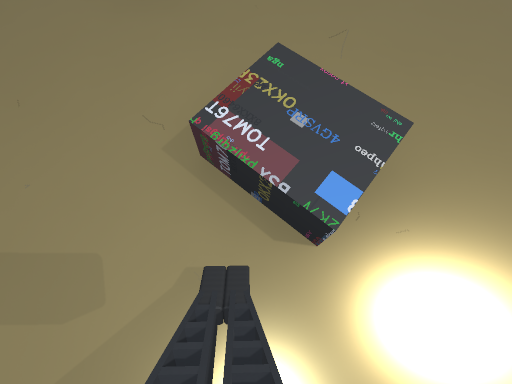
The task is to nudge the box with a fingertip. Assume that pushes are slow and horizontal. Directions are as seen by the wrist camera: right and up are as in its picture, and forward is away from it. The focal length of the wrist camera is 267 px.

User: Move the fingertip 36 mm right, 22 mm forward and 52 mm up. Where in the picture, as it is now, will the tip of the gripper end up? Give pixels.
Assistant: (299, 162)

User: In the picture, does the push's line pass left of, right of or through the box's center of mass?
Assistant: Right of it

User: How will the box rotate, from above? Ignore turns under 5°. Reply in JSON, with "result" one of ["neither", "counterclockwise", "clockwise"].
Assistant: {"result": "counterclockwise"}

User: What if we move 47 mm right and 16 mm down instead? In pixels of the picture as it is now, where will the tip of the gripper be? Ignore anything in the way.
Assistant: (330, 309)

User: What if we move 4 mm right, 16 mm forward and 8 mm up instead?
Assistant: (237, 249)
